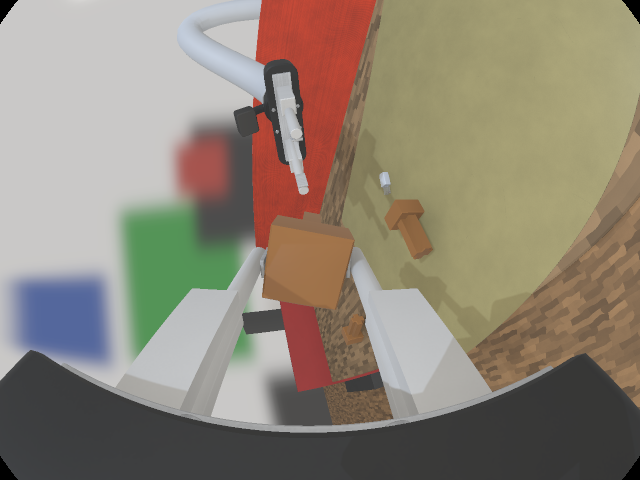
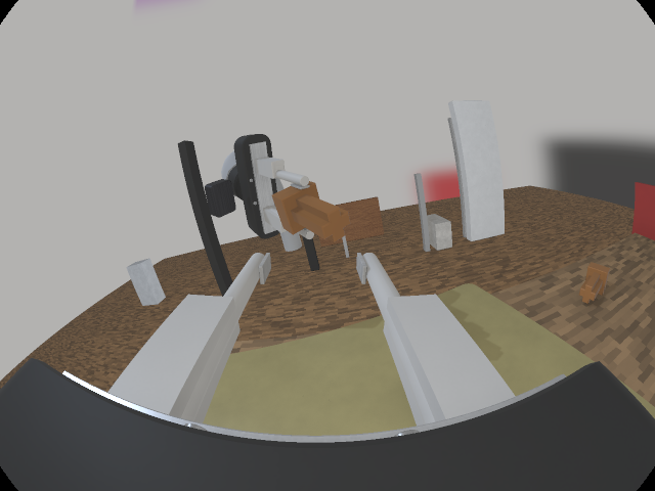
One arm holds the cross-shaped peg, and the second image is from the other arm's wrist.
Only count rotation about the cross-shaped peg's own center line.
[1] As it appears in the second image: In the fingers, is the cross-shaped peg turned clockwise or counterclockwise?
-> Counterclockwise

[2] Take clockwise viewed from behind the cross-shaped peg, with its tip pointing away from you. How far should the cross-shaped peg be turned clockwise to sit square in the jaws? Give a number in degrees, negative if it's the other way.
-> -11

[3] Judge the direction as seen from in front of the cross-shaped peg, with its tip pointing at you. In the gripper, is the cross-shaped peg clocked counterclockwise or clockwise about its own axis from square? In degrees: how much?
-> 11° counterclockwise
